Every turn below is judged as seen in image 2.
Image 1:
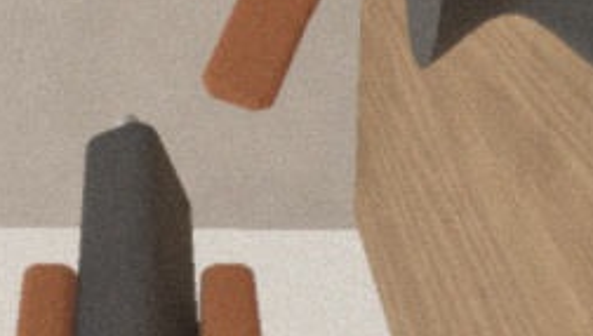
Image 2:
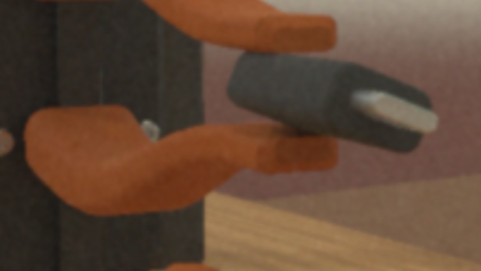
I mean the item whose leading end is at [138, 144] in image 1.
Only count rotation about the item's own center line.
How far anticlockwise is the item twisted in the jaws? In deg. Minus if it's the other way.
-23

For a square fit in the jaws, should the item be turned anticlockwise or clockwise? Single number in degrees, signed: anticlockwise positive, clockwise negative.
23
